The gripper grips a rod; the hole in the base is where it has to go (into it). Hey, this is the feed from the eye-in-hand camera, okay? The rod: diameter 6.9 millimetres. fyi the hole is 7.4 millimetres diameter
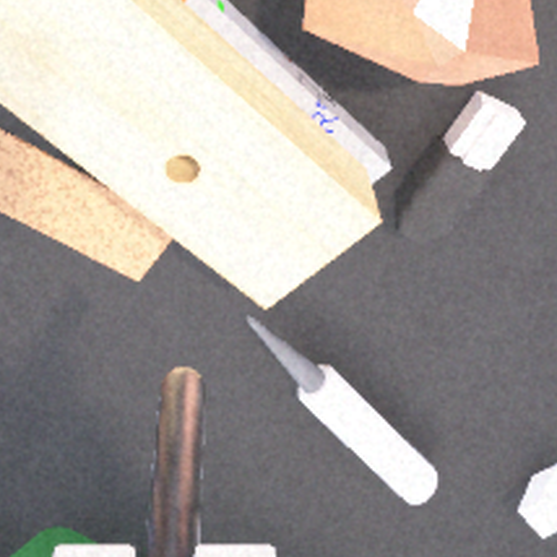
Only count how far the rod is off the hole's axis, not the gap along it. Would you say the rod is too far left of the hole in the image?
No
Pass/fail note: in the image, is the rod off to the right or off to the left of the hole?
Off to the right
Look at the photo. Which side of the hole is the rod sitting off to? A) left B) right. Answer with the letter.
B
